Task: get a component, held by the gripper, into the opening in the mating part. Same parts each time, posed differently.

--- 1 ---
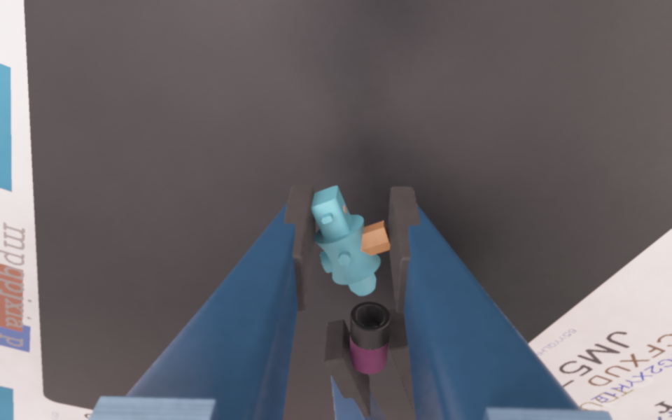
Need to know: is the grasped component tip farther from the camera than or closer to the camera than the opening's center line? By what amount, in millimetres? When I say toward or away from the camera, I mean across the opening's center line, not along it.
0.2 mm closer
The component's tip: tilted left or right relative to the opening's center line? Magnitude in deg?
23° right

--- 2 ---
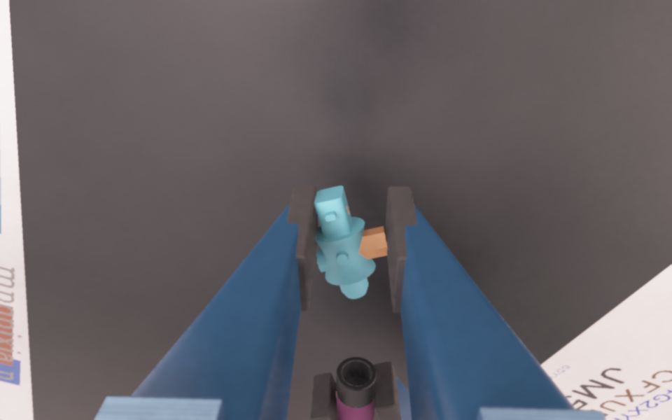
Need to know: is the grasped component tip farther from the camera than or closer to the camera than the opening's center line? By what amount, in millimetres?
10.8 mm farther
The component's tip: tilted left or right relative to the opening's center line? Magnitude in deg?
15° right

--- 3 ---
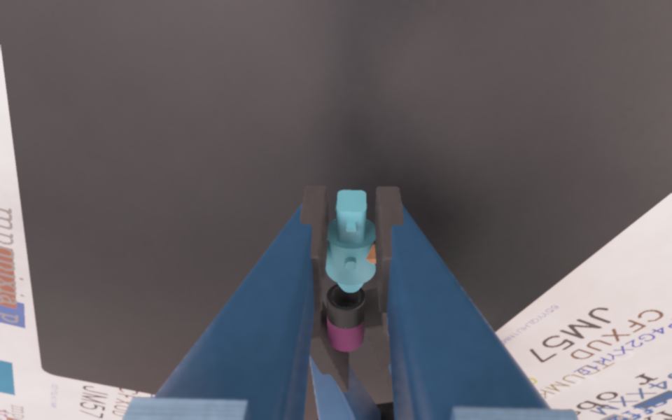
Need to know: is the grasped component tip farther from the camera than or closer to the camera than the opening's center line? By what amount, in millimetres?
0.1 mm closer
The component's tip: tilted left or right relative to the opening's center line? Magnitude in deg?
0°

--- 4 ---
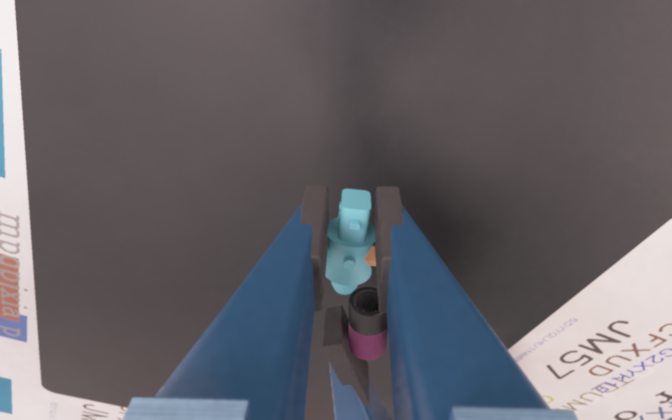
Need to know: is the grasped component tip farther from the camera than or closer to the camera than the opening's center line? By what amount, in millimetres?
3.2 mm farther
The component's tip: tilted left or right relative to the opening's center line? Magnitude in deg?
6° left

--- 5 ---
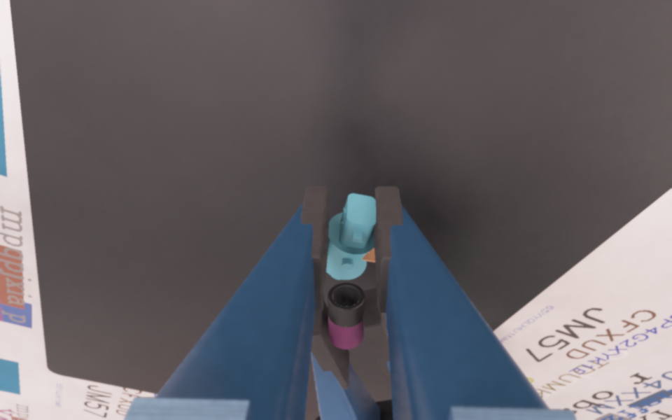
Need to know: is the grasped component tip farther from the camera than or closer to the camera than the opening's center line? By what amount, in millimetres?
2.1 mm farther
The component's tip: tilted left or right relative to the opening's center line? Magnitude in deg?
12° left

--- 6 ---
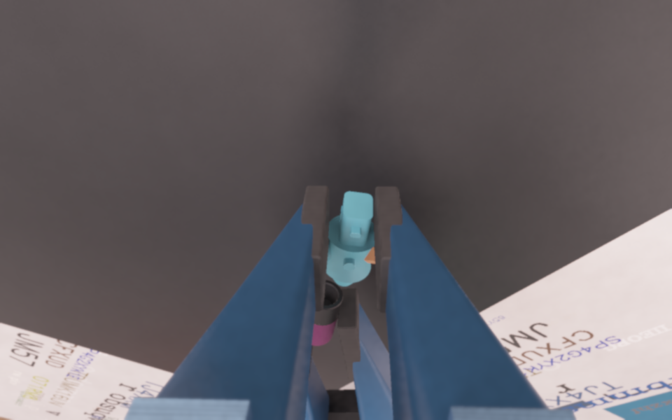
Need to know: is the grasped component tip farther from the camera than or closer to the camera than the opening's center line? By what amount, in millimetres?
2.7 mm farther
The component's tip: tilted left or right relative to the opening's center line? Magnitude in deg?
3° right

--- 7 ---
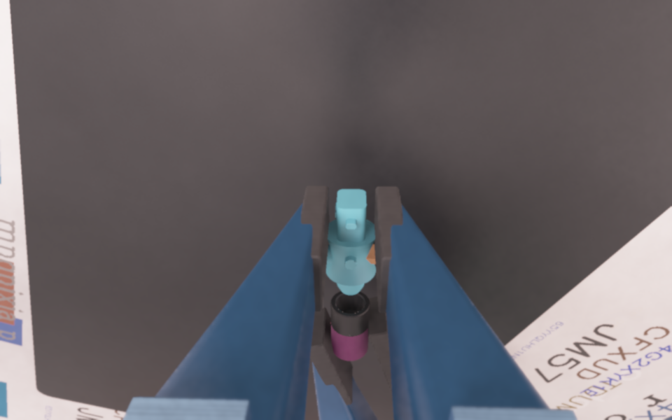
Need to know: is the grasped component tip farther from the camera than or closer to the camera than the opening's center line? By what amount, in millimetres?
0.0 mm
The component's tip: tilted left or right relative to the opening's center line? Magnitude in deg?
0°

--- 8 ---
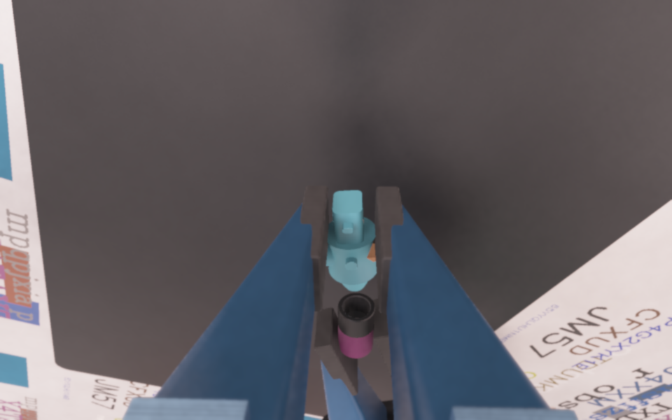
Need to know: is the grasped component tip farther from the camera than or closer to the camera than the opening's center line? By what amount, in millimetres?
1.8 mm closer
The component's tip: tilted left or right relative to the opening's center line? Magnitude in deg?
4° right
